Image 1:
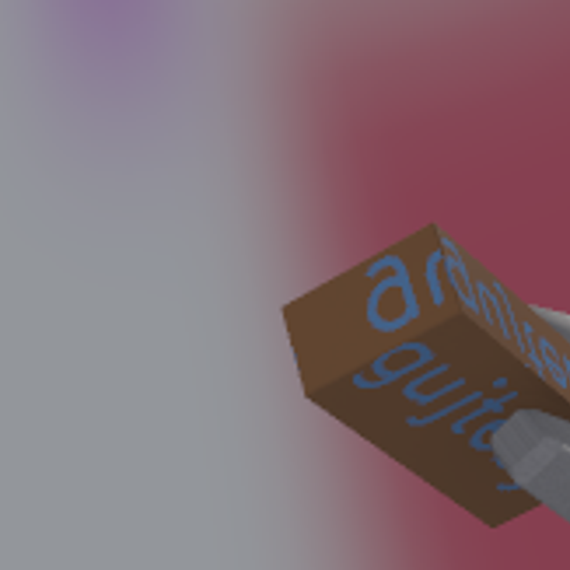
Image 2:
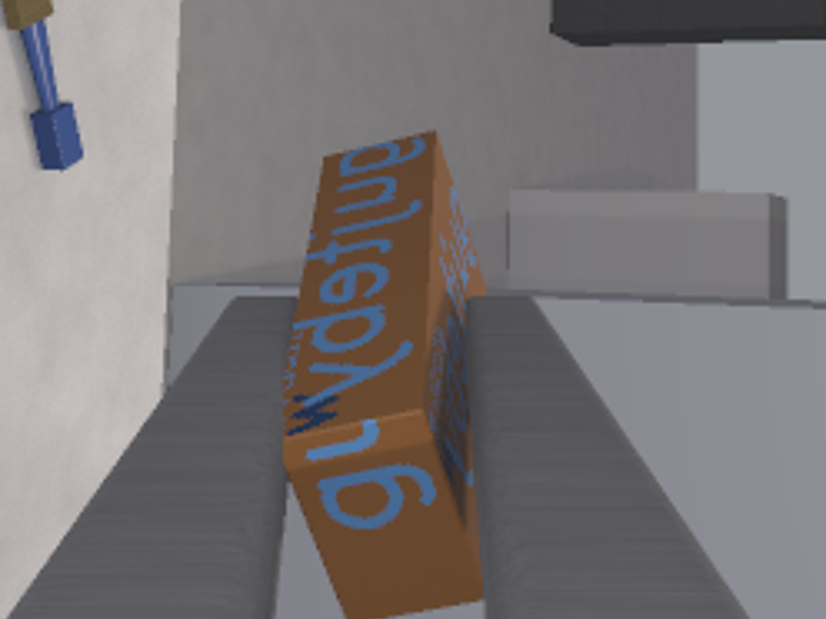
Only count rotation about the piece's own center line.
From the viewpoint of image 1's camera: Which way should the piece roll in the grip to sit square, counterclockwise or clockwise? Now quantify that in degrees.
16° counterclockwise

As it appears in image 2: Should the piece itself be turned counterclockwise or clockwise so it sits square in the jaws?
Clockwise

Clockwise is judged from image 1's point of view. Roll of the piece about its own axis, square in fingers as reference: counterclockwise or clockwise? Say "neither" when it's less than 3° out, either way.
Clockwise
